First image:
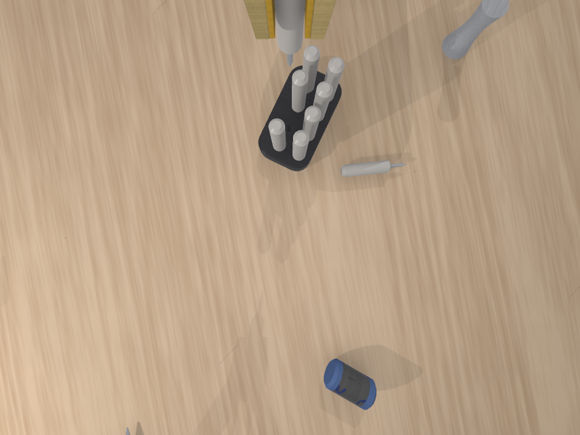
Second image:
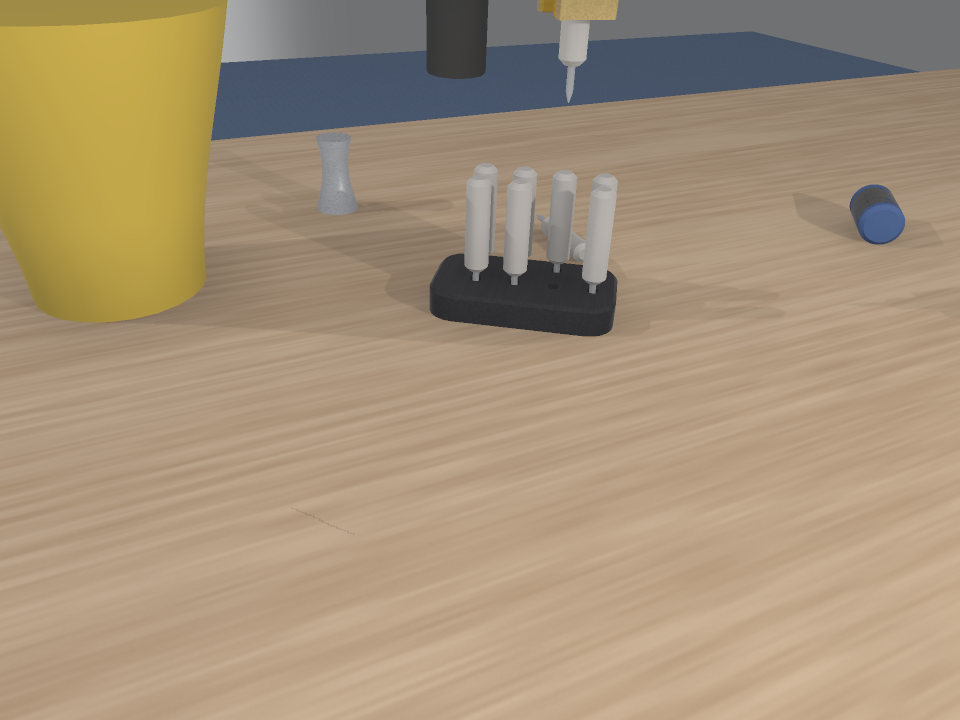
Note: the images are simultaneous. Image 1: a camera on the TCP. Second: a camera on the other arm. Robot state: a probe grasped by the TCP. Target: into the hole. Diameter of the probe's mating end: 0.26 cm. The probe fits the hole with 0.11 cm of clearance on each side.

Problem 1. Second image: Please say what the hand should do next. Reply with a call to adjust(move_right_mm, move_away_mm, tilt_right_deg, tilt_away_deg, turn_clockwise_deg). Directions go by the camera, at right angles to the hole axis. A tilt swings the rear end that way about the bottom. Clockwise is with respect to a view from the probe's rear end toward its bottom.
adjust(0.4, -0.7, 0, 0, 0)
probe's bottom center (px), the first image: [289, 66]
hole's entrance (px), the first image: [288, 128]
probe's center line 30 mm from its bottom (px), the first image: [289, 5]
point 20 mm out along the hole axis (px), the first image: [288, 116]
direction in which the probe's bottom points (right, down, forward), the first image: [0.00, 0.00, 1.00]
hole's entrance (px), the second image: [553, 286]
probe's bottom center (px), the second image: [568, 102]
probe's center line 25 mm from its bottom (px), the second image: [575, 26]
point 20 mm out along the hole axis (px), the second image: [557, 239]
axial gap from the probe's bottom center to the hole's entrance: 71.2 mm
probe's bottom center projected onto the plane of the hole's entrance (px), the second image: [552, 285]
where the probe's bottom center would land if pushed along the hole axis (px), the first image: [289, 128]
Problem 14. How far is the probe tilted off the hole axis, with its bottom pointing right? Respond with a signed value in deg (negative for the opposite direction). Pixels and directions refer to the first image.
0.0
